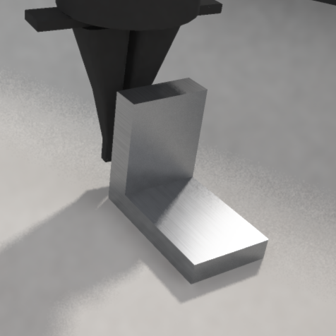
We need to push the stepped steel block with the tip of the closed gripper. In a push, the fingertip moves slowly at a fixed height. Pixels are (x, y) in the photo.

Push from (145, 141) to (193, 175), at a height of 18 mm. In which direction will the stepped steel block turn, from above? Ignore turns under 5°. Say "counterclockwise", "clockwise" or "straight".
clockwise
